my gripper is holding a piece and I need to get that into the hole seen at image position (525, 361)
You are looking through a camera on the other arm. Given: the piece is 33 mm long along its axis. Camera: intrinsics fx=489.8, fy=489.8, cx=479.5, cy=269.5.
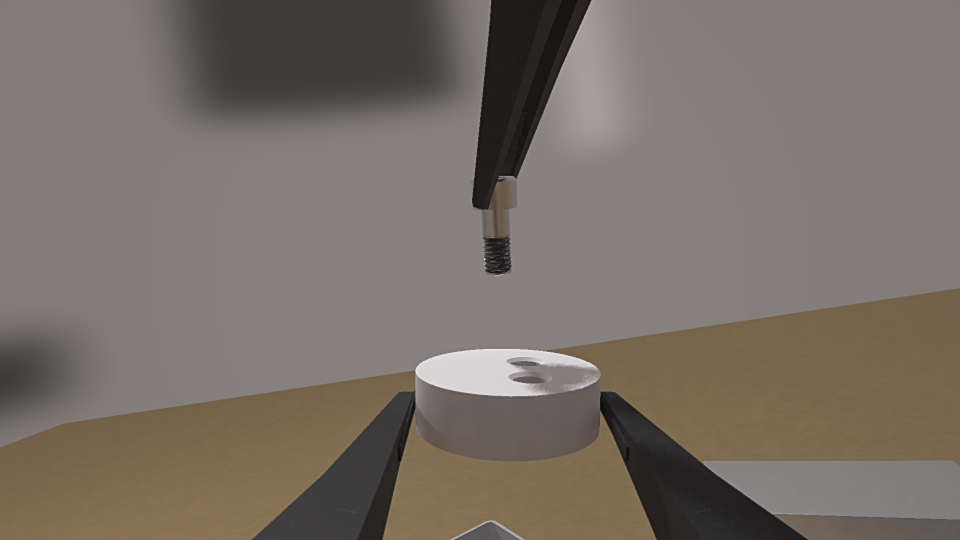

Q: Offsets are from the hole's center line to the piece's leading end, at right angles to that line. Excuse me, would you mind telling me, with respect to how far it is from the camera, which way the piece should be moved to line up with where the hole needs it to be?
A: Nearer the camera
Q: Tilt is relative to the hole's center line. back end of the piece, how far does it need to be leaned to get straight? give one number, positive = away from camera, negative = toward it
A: +12°
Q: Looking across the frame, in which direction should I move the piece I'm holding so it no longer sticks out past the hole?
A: To the right.
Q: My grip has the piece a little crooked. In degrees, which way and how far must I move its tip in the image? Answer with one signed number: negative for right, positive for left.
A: 3°
